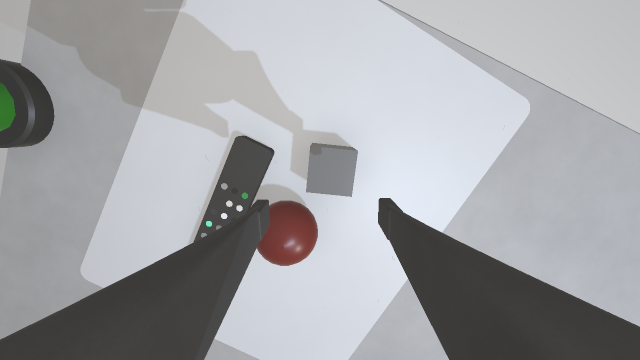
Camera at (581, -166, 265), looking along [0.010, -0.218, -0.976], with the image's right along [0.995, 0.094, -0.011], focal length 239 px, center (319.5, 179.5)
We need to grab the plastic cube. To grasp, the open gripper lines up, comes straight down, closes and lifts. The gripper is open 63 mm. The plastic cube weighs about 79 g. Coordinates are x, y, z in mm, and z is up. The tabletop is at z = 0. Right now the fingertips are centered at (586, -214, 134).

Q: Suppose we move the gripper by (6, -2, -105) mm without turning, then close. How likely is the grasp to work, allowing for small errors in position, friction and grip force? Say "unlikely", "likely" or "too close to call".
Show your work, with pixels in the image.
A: Open fingertips: (298, 178) and (360, 177)
Their height above the table: 28 mm
Way in: clear.
The fingers overlap it by 16 mm from their tips.
Width at the pads: 45 mm
Once gripped, the pads press on it about 5° from head-on.
Weight: about 79 g
Center of mass: (330, 167), 10 mm horizontally from the middle of where it's gripped
The pads can hold that.
Answer: likely

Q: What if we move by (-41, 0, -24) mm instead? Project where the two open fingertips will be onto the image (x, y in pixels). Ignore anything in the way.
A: (216, 193) and (309, 192)

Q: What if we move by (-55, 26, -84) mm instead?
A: (230, 147) and (300, 146)

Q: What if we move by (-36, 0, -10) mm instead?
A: (215, 201) and (316, 199)

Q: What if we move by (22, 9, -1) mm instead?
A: (308, 200) and (417, 199)
